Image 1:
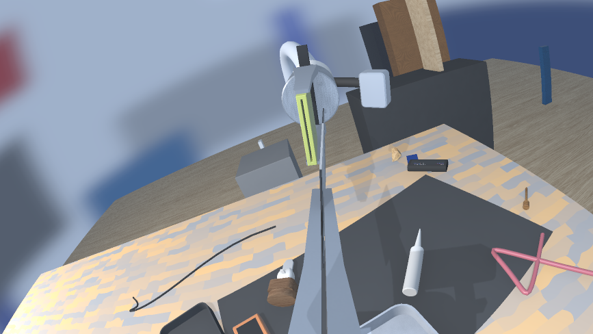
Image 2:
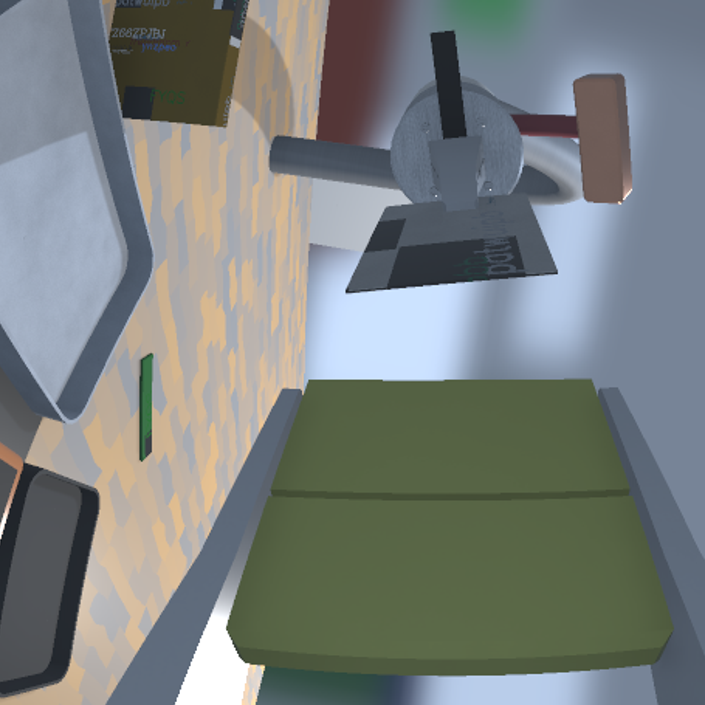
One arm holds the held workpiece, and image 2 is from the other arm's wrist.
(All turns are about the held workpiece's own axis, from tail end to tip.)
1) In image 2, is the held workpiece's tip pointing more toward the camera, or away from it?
toward
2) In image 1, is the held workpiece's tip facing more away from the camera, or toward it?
away
